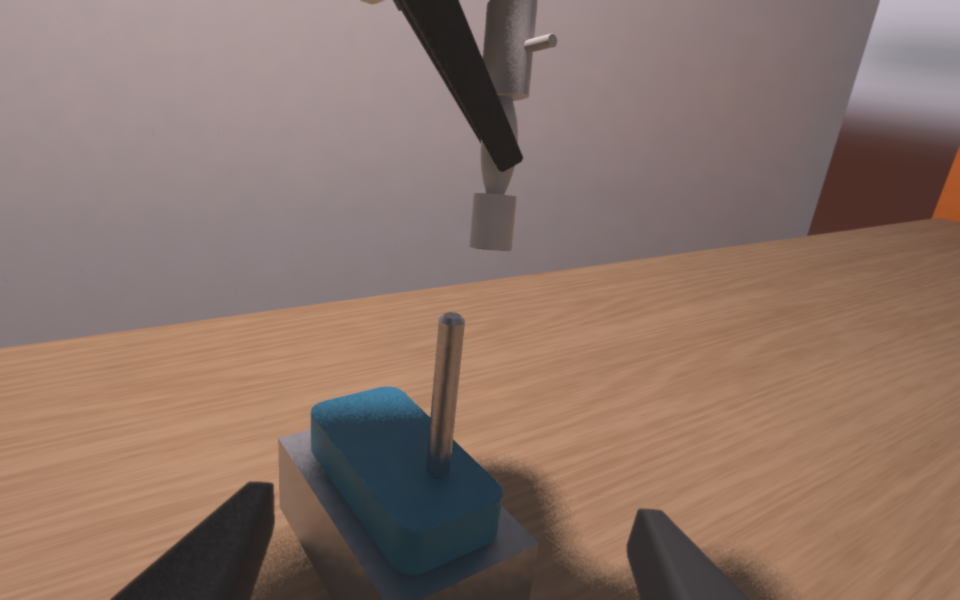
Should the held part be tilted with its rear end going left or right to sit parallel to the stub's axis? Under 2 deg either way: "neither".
neither
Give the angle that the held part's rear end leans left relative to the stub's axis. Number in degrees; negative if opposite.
+1
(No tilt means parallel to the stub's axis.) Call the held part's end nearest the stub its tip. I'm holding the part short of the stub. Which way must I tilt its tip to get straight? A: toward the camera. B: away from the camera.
B
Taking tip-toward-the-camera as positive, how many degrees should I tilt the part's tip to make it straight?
-14 degrees
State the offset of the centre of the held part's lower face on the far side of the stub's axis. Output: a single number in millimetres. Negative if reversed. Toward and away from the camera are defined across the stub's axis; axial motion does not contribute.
-0.3
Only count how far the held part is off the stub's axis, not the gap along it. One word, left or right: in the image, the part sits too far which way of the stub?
right
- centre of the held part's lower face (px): (490, 249)
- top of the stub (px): (452, 315)
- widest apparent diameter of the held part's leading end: 43 px
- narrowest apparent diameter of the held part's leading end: 2 px
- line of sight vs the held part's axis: 87 deg
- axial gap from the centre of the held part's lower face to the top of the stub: 23.4 mm
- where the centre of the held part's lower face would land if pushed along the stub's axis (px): (482, 319)
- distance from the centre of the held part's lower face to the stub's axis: 9.6 mm
